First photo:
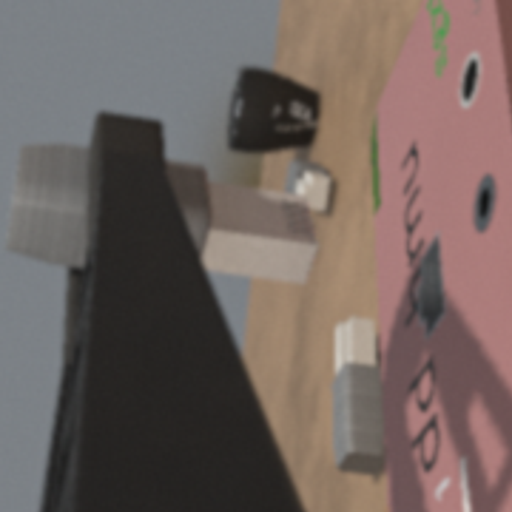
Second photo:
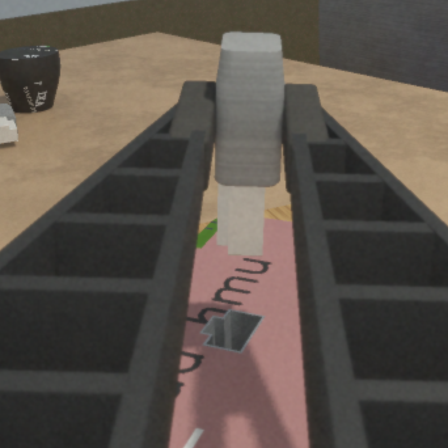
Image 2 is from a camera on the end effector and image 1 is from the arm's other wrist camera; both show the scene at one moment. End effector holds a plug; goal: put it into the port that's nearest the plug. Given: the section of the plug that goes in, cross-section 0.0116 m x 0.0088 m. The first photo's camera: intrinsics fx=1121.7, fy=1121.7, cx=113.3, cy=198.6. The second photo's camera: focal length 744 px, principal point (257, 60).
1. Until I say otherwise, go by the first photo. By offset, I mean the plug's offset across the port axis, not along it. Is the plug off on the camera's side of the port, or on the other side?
the other side
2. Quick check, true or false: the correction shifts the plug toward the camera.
True
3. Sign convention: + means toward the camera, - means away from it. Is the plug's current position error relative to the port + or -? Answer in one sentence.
The error is -.
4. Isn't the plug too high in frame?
Yes
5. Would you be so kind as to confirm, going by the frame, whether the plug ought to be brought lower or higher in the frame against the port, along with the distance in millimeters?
Lower, 4.0 mm
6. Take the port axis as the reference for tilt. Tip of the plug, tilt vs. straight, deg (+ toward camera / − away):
-5°
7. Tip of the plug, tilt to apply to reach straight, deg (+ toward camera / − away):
5°
